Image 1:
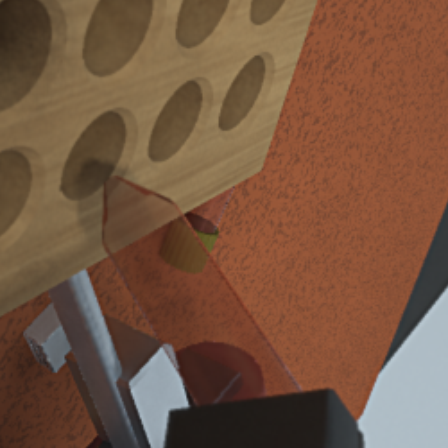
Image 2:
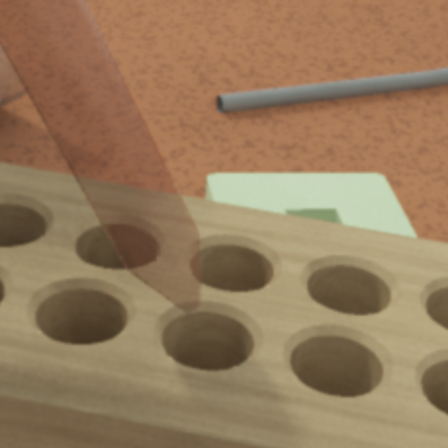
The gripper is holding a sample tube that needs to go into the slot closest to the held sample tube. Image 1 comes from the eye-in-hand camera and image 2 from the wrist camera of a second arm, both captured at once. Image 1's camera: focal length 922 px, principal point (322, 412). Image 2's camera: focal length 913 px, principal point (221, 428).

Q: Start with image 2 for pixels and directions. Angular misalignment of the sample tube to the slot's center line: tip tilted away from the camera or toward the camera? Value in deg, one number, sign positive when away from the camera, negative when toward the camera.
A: -4

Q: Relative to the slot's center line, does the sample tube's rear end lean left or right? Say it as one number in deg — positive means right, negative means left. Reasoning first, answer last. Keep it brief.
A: Tip at (192, 306)
30 mm back along its center line: (91, 115)
If it were straight, that would be at (208, 105)
The difference has a component of 118.1 px left
At about 8.28 px/mm, that's 118.1 / 8.28 = 14.3 mm
Its rear end leans asin(14.3 / 30) = 28° that way, so its tip points right
=> -28

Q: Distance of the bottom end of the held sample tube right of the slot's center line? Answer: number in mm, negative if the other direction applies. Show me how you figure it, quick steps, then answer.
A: Tip at (192, 306), slot at (208, 334)
Gap along the axis ≈ 4.5 mm
Pushed straight in, it lands at (190, 331)
Its miss has a component of 18.5 px left
Scale that way ≈ 6.87 px/mm
Offset = 18.5 / 6.87 = 2.7 mm
=> -2.7
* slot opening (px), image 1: (100, 161)
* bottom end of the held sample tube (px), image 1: (113, 184)
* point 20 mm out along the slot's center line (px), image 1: (216, 236)
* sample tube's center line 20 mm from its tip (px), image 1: (174, 279)
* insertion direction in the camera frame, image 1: [-0.82, -0.55, 0.16]
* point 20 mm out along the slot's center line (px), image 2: (220, 215)
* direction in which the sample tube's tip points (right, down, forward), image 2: [0.40, 0.71, 0.59]
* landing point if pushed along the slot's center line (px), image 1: (87, 167)

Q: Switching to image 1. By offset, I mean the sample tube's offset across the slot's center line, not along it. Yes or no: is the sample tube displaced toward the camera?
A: Yes

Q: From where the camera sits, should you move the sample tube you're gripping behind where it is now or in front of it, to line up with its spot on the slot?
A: Behind
